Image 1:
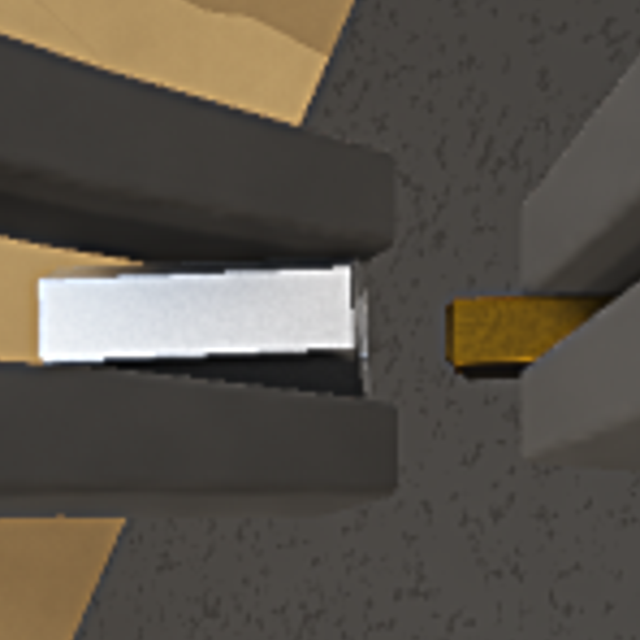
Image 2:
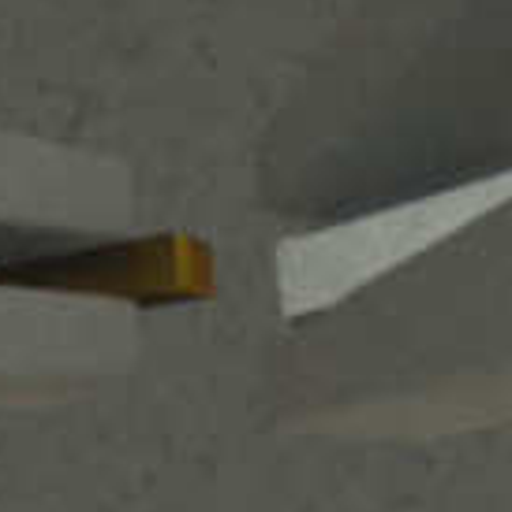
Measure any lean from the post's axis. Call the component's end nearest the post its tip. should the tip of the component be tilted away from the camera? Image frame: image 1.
no
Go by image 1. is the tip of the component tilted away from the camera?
yes
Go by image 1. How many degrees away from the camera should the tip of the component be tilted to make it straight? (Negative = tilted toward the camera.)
-8°
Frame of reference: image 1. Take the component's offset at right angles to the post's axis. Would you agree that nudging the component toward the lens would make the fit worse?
No
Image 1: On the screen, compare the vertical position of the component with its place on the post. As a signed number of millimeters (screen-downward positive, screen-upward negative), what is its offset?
-1.0 mm
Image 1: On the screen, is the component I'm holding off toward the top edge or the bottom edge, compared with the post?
top
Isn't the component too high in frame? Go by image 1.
Yes
